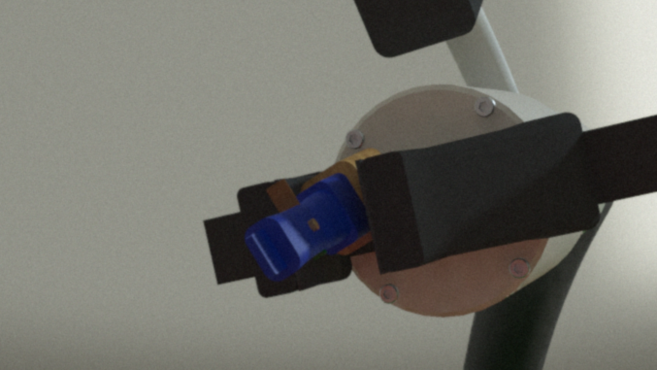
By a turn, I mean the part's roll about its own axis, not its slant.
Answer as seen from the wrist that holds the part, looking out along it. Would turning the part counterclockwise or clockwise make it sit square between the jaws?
counterclockwise

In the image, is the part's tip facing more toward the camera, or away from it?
toward
